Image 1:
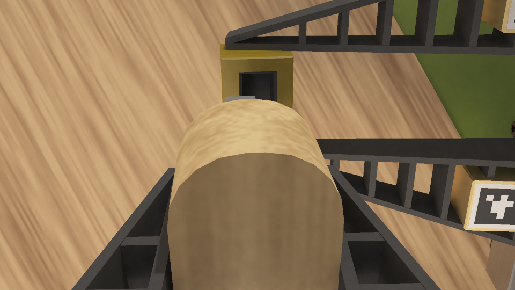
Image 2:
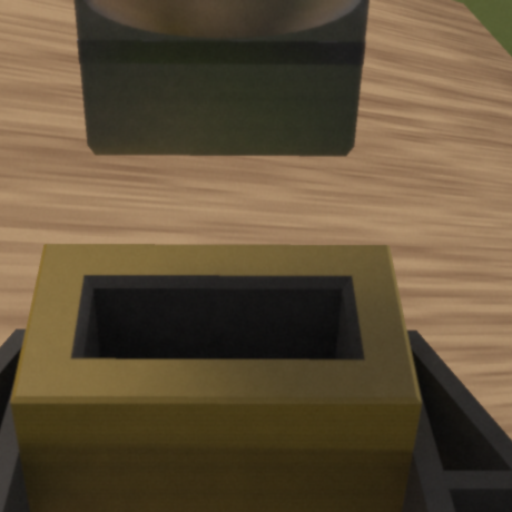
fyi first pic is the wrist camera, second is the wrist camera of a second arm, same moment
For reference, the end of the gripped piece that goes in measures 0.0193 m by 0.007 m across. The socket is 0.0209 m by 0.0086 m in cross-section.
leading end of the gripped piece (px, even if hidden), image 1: (241, 132)
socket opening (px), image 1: (258, 111)
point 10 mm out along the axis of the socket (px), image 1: (261, 125)
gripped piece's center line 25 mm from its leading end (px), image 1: (246, 181)
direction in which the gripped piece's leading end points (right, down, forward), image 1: [-0.07, -0.41, 0.91]
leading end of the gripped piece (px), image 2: (220, 131)
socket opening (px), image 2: (218, 315)
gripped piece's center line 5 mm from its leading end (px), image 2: (221, 72)
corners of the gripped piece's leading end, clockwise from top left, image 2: (102, 108), (338, 109), (346, 156), (95, 155)
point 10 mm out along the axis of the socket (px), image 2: (218, 214)
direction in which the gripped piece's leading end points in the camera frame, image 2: [-0.01, 0.76, 0.65]
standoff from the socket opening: 13.8 mm
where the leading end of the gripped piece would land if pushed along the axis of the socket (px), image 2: (220, 273)
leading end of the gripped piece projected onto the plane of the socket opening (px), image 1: (238, 111)

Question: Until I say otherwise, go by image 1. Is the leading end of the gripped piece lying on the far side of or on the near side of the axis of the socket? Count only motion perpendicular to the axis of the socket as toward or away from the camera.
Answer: near side

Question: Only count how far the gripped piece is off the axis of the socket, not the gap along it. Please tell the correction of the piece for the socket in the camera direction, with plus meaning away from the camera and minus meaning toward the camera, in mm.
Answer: +0.8 mm

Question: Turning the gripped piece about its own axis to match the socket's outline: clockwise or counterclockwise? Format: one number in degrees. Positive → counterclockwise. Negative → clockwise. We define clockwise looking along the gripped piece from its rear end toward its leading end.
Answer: 0

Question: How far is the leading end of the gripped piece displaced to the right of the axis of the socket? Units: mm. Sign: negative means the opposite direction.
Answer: -5.3

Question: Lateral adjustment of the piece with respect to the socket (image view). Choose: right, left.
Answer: Right

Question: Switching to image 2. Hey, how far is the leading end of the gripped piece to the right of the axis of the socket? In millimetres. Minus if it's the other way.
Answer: 0.1
